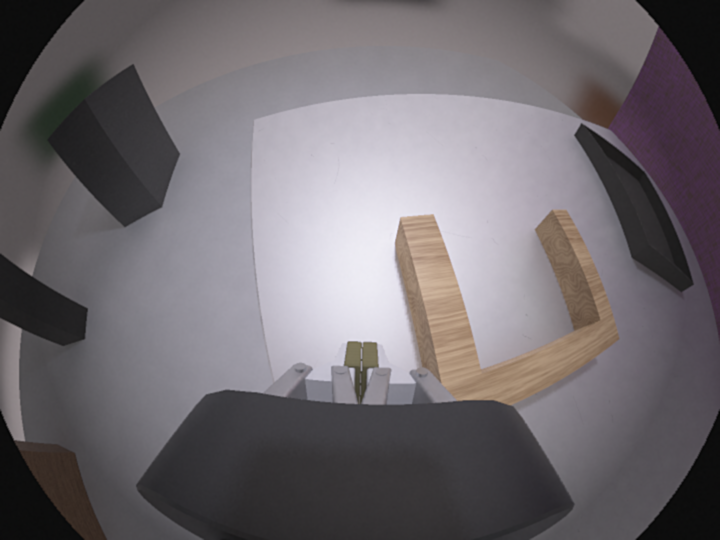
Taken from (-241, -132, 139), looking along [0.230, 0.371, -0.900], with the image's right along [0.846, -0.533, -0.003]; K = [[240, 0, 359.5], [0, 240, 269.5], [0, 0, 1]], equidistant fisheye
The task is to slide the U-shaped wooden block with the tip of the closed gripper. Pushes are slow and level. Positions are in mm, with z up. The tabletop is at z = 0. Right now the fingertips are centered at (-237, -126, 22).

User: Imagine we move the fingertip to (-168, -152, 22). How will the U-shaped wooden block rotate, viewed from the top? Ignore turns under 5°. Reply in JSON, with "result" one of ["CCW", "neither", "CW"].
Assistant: {"result": "neither"}

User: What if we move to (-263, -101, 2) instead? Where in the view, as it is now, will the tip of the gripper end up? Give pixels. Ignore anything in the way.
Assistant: (300, 351)

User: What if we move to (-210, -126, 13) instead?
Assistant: (403, 337)

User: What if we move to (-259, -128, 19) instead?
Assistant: (324, 390)
